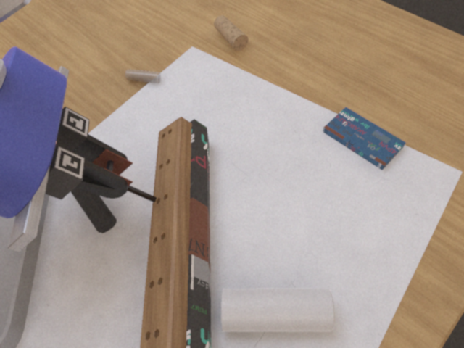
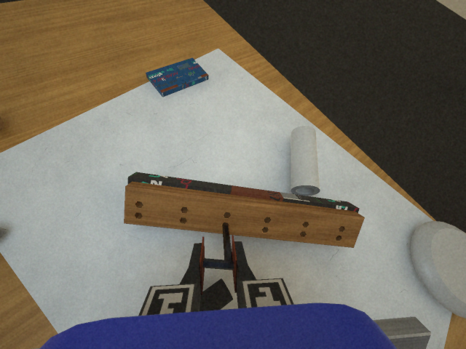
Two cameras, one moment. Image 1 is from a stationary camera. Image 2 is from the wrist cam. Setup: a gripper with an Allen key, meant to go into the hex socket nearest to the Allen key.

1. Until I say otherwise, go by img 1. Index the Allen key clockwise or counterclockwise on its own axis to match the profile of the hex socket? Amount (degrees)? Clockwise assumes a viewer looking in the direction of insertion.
Hard to tell from this view: probably between 18.0° clockwise and 20.0° counterclockwise. A closer look or another angle would help.
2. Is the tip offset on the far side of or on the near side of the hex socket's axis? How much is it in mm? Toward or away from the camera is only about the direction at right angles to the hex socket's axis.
0.0 mm
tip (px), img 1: (154, 199)
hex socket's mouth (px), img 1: (158, 201)
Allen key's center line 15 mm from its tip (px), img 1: (137, 191)
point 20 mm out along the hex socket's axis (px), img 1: (134, 190)
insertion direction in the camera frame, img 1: [0.66, 0.40, 0.64]
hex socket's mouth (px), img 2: (225, 225)
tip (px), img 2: (225, 227)
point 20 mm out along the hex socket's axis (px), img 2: (226, 242)
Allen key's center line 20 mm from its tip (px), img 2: (227, 244)
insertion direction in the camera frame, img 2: [-0.09, -0.26, 0.96]
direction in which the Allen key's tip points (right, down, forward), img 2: [-0.10, -0.26, 0.96]
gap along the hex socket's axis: 2.7 mm
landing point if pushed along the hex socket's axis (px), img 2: (225, 225)
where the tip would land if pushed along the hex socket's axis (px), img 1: (157, 201)
